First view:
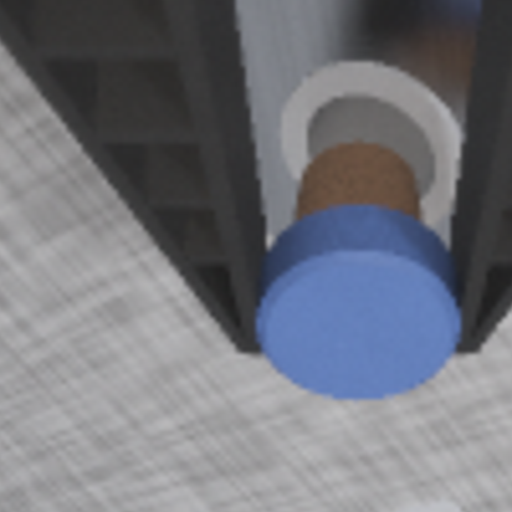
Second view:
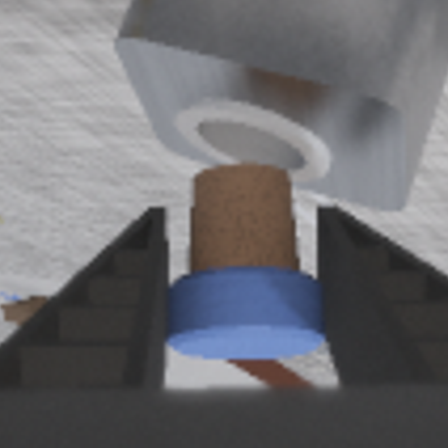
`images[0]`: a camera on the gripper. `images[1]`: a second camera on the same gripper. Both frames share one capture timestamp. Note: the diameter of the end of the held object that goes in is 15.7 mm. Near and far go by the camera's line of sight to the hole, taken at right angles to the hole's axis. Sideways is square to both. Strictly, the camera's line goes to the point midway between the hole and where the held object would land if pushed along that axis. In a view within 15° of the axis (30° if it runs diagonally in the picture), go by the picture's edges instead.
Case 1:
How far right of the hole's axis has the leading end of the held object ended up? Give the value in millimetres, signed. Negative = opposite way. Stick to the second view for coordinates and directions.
0.3

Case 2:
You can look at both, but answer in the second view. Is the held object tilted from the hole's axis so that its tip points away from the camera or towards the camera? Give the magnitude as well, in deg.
Away, 1.1°

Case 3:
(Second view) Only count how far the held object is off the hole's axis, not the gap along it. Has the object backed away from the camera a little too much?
Yes

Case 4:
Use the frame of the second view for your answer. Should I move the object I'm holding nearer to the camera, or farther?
I should move it nearer.

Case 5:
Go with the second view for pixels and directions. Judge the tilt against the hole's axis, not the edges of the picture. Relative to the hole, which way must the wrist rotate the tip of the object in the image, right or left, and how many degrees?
Right, 20.1 degrees

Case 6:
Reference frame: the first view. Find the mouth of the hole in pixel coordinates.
(370,155)

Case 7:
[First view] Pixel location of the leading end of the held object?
(358,191)

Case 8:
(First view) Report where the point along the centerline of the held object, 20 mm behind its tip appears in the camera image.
(358,305)

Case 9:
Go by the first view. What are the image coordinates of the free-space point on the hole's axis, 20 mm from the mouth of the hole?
(308,257)

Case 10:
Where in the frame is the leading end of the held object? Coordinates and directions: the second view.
(241,178)

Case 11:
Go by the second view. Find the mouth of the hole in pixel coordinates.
(250,146)

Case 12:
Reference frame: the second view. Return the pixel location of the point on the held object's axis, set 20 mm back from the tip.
(245,314)

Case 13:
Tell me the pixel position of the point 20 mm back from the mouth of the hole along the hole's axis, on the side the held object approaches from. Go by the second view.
(205,273)

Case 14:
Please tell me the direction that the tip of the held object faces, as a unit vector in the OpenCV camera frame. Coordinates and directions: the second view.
[-0.01, -0.96, 0.27]

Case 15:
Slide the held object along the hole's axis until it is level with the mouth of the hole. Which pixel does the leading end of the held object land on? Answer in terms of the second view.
(251,151)

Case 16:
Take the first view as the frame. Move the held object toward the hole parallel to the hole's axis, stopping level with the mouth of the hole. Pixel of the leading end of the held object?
(371,169)

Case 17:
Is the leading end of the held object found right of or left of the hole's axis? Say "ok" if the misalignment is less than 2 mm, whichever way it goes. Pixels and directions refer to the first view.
ok

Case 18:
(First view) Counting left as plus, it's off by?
-1.0 mm
